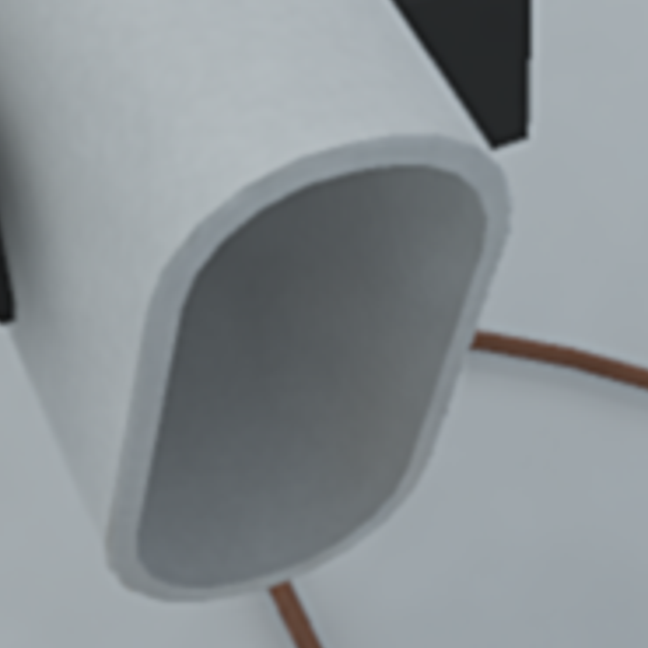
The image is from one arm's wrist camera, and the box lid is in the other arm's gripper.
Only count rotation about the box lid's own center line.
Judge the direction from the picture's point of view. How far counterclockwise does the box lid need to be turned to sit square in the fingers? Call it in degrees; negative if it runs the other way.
+10
